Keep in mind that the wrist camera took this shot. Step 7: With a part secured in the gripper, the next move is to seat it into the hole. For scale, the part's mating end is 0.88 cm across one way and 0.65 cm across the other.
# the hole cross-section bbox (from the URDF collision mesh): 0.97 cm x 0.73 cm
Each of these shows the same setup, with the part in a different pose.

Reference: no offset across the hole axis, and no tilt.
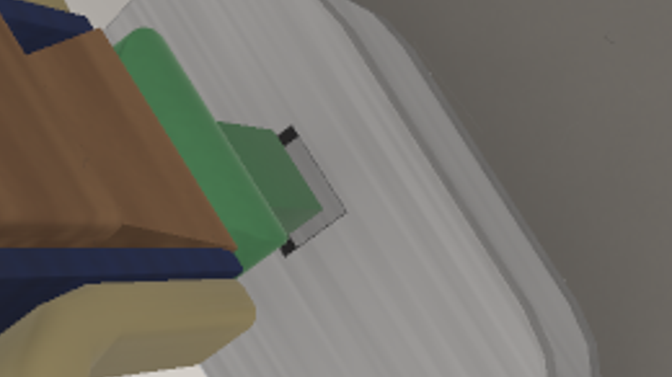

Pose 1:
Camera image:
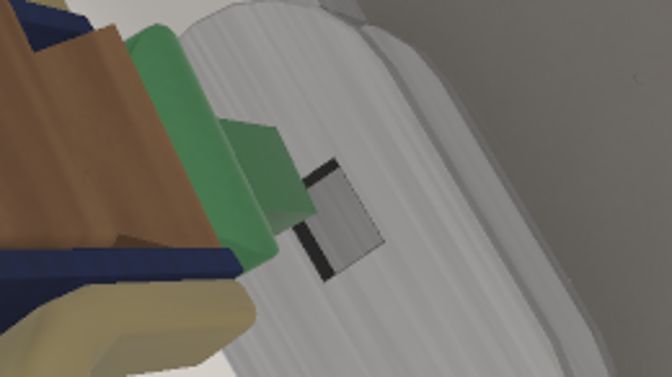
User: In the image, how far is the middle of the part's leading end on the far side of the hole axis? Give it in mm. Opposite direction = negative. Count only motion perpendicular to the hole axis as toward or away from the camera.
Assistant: 1
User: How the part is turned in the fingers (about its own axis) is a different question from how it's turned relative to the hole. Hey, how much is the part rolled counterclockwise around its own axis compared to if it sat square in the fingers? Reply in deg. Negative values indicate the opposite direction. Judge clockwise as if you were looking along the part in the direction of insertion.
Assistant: -7
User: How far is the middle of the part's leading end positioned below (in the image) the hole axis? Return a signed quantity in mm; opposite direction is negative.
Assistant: -3
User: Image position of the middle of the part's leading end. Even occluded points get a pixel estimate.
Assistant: (269,186)
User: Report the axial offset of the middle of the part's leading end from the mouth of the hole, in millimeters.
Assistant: 10

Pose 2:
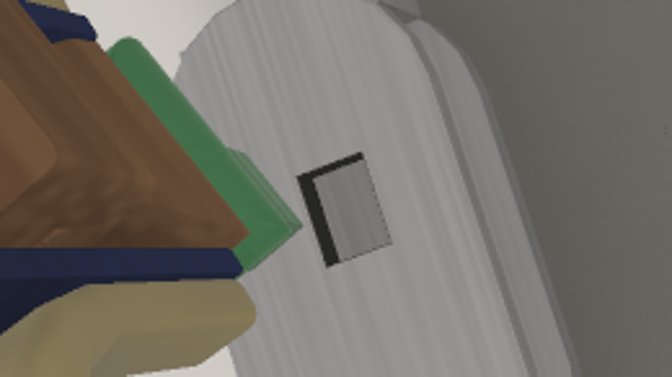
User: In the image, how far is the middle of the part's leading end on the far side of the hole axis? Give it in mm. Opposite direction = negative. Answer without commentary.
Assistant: 2
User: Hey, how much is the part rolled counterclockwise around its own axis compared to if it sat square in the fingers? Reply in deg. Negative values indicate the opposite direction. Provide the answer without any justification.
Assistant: 7
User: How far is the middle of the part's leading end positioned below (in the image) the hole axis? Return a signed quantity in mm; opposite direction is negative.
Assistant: 1
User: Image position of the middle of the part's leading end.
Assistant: (250,213)
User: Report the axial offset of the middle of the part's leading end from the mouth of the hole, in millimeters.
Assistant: 14
